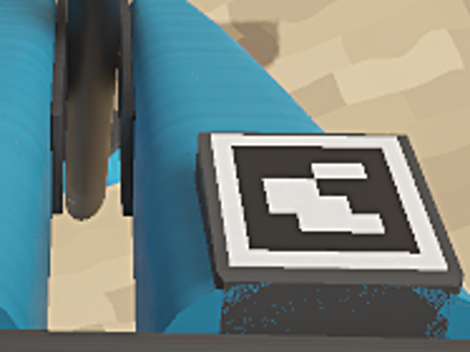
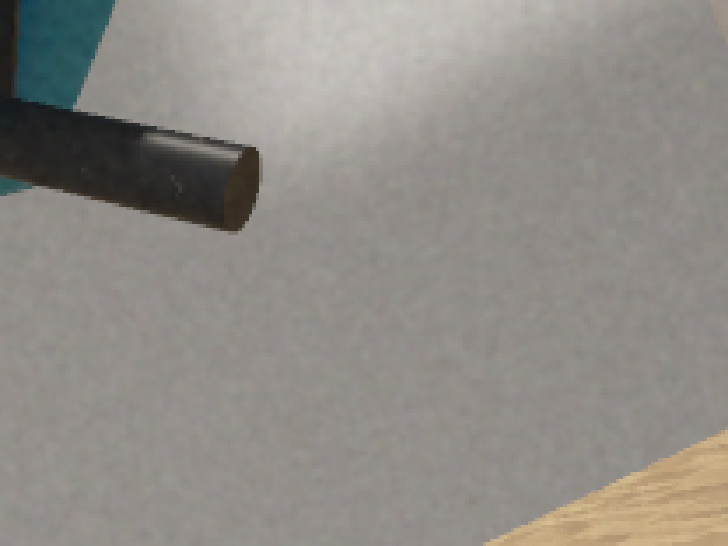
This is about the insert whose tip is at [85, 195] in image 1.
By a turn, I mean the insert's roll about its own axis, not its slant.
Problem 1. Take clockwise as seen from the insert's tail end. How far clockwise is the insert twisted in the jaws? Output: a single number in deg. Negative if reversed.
+20

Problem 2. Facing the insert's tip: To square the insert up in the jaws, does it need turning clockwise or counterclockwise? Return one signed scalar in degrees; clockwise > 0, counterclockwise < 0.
+20

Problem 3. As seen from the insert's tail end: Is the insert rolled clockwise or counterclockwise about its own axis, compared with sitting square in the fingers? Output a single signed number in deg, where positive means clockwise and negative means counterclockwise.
+20

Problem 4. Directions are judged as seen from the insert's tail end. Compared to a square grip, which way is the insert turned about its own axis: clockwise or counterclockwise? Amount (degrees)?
clockwise, 20°
